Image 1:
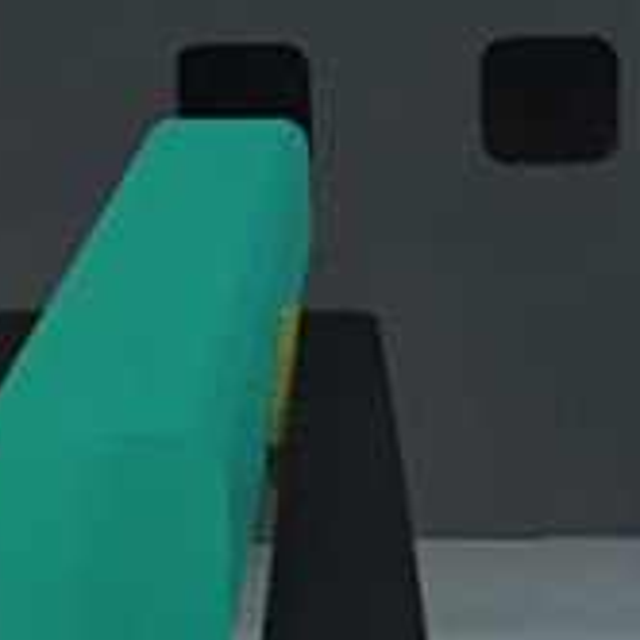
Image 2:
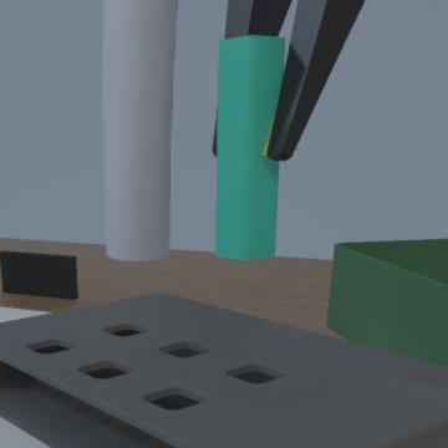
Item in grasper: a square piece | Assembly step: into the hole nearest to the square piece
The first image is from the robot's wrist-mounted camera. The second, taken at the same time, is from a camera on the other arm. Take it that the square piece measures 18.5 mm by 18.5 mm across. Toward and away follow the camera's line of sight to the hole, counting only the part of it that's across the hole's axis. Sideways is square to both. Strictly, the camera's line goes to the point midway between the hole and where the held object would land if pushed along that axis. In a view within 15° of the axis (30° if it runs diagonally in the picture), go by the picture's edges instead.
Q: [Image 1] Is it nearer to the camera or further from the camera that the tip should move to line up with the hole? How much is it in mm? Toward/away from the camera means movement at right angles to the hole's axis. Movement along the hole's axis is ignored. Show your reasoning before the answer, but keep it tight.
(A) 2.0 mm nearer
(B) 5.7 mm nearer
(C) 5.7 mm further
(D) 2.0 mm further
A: Image 1: tip at [228, 196], hole at [242, 111]
Image 2: tip at [245, 255], hole at [255, 373]
Let g be the gap along the axis, d the offset away from image 1's camera, and s the offset to the right in image 1
s ≈ 3.0 mm
In image 1 it looks 9.4 mm out along the axis: 0.31 g + 0.95 d - 0.02 s = 9.4
In image 2 it looks 45.9 mm out along the axis: 0.95 g + 0.11 d + 0.3 s = 45.9
Solving: g = 48.0 mm, d = -5.7 mm
Answer: C

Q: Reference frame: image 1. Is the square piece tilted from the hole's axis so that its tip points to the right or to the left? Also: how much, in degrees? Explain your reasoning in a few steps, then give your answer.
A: Tip at [228, 196]
50 mm back along its center line: [153, 398]
If it were straight, that would be at [138, 399]
The difference has a component of 12.9 px to the right
At about 12.04 px/mm, that's 12.9 / 12.04 = 1.1 mm
Its back end leans asin(1.1 / 50) = 1° that way, so its tip points to the left
Answer: 1 deg left

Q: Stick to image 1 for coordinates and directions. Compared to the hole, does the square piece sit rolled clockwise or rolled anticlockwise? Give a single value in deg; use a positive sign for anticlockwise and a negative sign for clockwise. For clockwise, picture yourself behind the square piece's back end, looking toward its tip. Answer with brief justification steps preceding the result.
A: Across its tip, its midline runs from [148, 196] to [309, 196]
Matched to the hole, that would run from [148, 198] to [309, 193]
So it's rolled about 2° clockwise
Answer: -2

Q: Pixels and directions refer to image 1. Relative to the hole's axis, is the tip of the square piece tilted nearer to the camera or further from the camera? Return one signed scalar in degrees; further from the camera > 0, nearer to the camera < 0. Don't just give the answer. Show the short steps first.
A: Tip at [228, 196]
50 mm back along its center line: [153, 398]
If it were straight, that would be at [138, 399]
The difference has a component of 6.7 px nearer to the camera
At about 11.13 px/mm, that's 6.7 / 11.13 = 0.6 mm
Its back end leans asin(0.6 / 50) = 1° that way, so its tip points further from the camera
Answer: 1
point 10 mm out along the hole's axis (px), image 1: [232, 131]
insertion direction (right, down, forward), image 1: [0.02, -0.18, 0.98]
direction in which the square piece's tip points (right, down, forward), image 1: [0.00, -0.18, 0.98]
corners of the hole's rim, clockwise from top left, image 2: [221, 372], [254, 362], [289, 374], [256, 384]
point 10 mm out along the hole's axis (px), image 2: [256, 350]
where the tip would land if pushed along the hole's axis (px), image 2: [239, 372]
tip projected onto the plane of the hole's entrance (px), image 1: [278, 84]

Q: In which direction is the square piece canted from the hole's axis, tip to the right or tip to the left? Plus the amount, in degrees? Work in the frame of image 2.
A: 1 deg right
